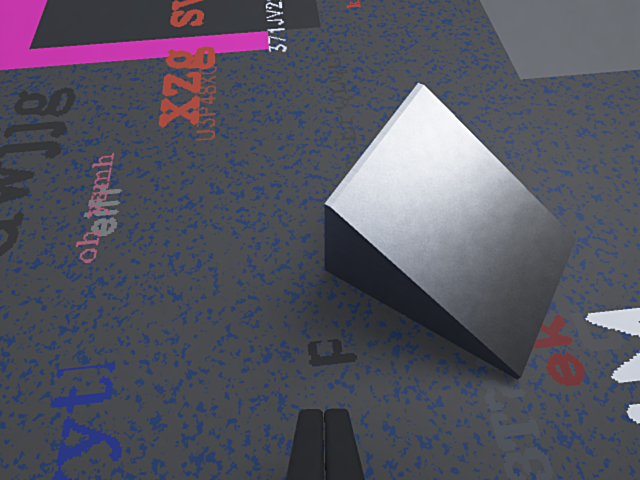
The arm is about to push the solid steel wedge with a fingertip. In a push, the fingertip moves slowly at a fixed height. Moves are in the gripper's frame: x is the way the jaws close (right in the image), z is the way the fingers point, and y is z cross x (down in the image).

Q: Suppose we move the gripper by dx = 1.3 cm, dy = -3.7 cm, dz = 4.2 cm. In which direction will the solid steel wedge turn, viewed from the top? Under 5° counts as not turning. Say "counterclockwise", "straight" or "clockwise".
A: clockwise

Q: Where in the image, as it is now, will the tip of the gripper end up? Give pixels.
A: (363, 240)

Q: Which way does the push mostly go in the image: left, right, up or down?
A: up

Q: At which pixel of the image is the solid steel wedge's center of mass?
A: (432, 222)

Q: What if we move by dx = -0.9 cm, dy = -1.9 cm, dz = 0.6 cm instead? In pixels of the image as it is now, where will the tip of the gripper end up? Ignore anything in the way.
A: (283, 366)

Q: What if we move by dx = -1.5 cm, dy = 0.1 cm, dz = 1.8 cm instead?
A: (270, 403)

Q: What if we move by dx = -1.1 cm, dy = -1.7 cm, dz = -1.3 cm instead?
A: (265, 430)
